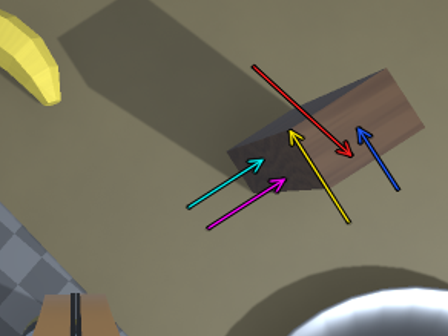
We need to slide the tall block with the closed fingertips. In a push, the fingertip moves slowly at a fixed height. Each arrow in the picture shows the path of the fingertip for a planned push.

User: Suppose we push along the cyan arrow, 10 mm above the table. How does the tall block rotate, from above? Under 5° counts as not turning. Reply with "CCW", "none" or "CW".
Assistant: none
